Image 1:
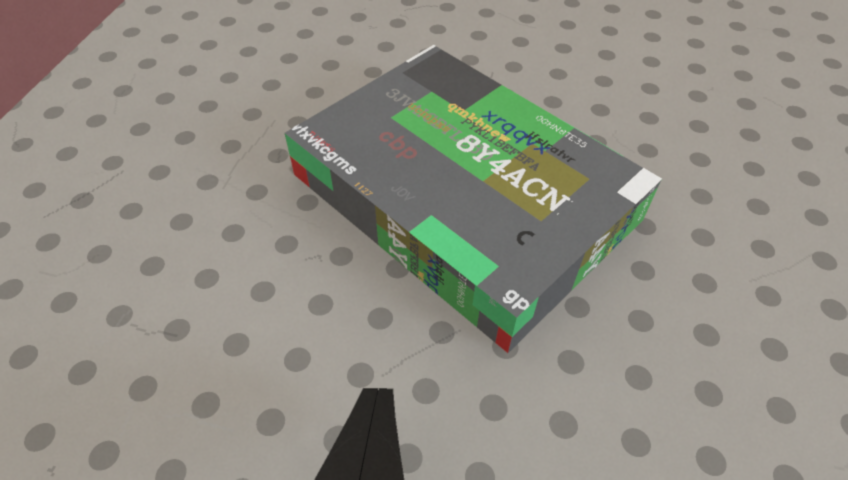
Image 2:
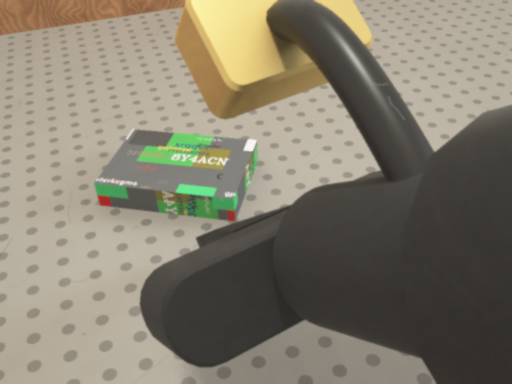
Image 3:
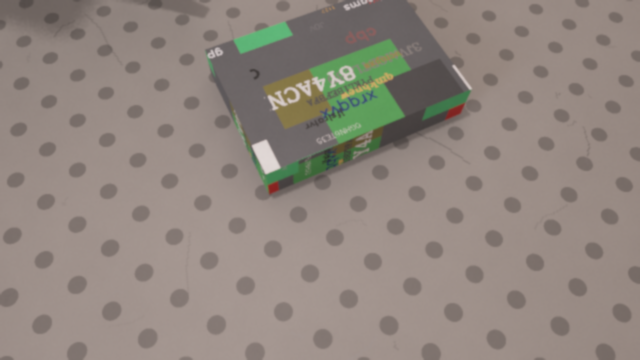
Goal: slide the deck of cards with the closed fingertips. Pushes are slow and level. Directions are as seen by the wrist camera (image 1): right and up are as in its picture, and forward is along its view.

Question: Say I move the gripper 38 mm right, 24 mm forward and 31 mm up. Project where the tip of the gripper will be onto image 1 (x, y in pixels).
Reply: (528, 264)

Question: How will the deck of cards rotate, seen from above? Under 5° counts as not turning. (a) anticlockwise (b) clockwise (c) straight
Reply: a
